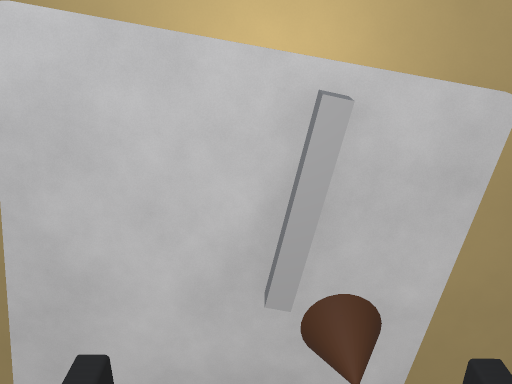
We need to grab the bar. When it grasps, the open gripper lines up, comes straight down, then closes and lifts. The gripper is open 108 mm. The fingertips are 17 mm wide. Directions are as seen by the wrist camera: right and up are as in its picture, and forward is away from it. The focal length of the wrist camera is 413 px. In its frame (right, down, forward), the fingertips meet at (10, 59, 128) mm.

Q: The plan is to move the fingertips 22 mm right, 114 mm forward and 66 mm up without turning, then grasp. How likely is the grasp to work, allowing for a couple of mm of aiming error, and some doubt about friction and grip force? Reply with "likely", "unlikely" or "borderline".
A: borderline

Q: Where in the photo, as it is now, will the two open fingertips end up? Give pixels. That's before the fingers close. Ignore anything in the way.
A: (218, 177) and (403, 179)

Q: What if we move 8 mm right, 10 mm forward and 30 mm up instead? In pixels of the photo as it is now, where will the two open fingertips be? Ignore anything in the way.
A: (147, 275) and (469, 278)
